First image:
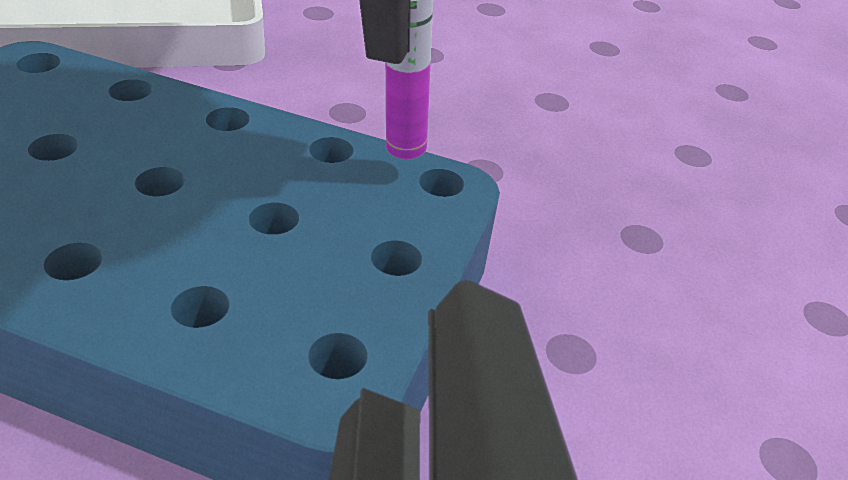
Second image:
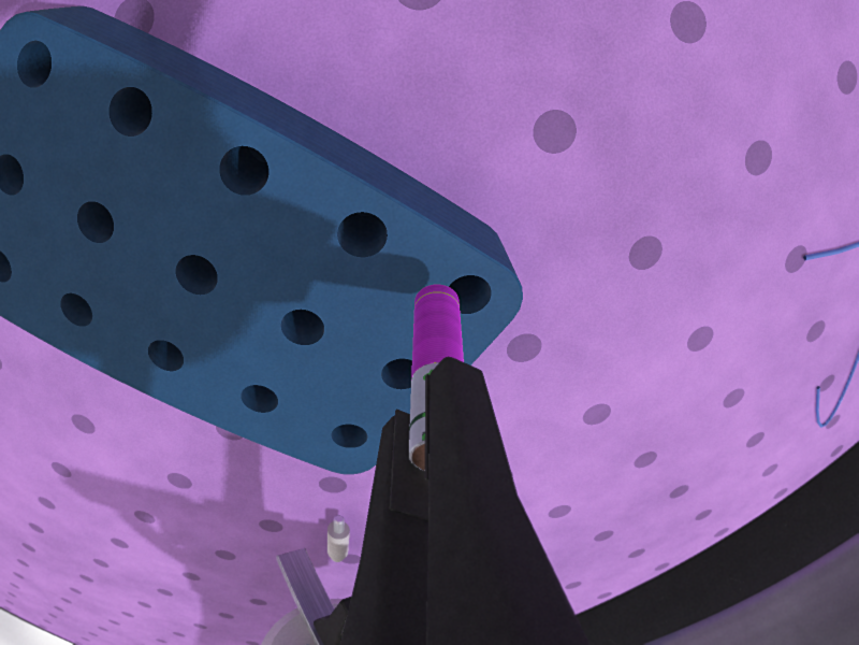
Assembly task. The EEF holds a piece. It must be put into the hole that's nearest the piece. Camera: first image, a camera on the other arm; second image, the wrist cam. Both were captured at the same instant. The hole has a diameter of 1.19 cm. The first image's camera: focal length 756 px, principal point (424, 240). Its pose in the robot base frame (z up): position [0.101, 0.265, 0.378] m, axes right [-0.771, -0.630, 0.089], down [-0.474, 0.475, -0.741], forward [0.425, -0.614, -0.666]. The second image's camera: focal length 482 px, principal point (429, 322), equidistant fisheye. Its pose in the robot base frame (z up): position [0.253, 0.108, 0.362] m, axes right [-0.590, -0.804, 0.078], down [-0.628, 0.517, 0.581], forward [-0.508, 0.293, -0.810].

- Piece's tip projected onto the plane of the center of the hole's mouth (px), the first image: (403, 175)
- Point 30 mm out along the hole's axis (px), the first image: (455, 81)

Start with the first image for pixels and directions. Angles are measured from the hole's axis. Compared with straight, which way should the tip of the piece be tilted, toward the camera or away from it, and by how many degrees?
Toward the camera, 5.0°

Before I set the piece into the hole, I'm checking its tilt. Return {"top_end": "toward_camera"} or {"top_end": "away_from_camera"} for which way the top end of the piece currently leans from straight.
{"top_end": "toward_camera"}

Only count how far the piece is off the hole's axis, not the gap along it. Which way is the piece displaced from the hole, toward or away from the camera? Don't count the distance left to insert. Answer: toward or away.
away

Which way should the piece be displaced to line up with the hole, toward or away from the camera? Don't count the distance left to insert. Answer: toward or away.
toward
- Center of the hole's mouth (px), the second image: (468, 295)
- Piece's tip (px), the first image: (406, 146)
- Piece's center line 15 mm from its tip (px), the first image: (407, 98)
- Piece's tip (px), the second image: (436, 301)
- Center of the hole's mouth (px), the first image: (441, 182)
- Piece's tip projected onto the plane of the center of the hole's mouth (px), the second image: (433, 281)

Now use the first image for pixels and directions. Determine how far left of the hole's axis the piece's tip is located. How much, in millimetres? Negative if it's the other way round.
10

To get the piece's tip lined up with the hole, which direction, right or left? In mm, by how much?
10 mm right

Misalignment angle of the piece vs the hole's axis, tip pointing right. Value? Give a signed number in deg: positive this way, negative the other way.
3.1

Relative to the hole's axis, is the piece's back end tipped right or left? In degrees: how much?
3.1° left
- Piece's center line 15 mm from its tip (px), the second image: (437, 344)
